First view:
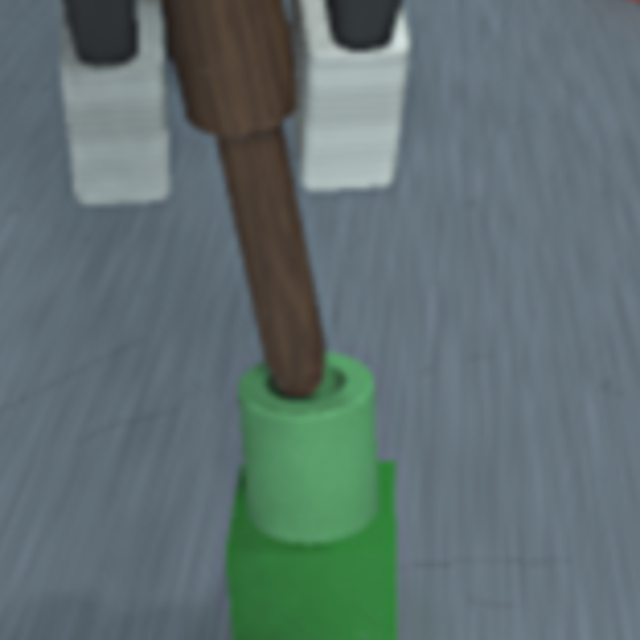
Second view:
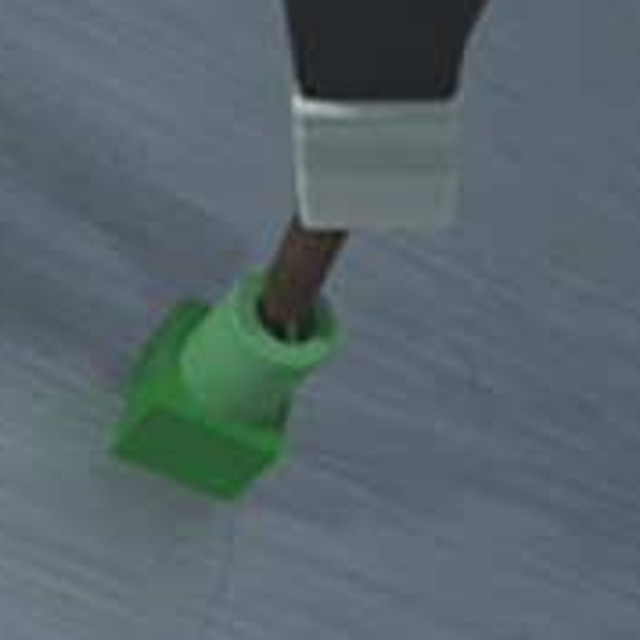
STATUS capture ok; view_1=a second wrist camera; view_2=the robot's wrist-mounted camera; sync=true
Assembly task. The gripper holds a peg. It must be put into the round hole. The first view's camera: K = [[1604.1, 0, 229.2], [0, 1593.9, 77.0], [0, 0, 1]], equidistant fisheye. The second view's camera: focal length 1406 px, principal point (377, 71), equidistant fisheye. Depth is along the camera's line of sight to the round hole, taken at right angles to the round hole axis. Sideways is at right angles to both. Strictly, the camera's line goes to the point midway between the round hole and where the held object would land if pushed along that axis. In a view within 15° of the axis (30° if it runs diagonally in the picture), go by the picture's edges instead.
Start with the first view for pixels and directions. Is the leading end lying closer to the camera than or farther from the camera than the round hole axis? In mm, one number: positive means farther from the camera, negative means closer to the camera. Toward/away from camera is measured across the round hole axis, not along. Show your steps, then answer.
The first view: leading end at (301, 381), round hole at (305, 381)
The second view: leading end at (281, 307), round hole at (286, 314)
Let g be the gap along the axis, d the offset away from the first view's camera, and s the offset to the right in the first view
s ≈ -0.5 mm
In the first view it looks 0.0 mm out along the axis: 0.87 g + 0.5 d = 0.0
In the second view it looks -1.3 mm across the axis (right is positive): 0.88 d + 0.47 s = -1.3
Solving: g = 0.7 mm, d = -1.2 mm
Final answer: -1.2

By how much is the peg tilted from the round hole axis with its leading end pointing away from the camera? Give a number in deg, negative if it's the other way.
10

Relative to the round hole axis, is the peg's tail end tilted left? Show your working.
Leading end at (301, 381)
50 mm back along its center line: (228, 33)
If it were straight, that would be at (276, 0)
The difference has a component of 48.3 px left
At about 8.96 px/mm, that's 48.3 / 8.96 = 5.4 mm
Its tail end leans asin(5.4 / 50) = 6° that way, so its leading end points right
Final answer: yes
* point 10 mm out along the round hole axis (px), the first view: (301, 312)
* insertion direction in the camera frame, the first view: [0.07, 0.95, 0.32]
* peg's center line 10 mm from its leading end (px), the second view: (302, 262)
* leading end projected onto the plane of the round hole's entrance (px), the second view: (279, 309)
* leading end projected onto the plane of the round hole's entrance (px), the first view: (301, 386)

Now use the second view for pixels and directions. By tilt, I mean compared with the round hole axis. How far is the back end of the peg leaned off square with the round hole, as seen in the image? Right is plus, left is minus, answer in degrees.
-12°

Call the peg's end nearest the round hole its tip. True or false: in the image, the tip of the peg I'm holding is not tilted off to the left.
True
